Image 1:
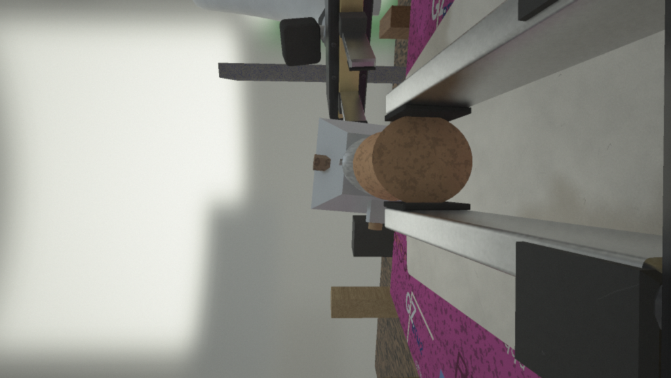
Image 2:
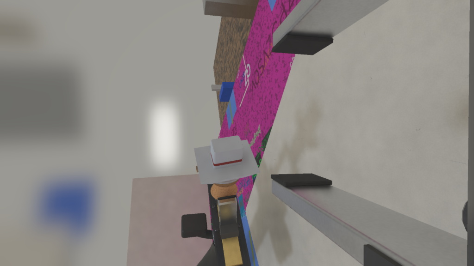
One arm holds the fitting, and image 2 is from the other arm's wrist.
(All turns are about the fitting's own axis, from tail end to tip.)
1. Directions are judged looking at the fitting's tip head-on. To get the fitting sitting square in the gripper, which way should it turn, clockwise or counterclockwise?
Clockwise
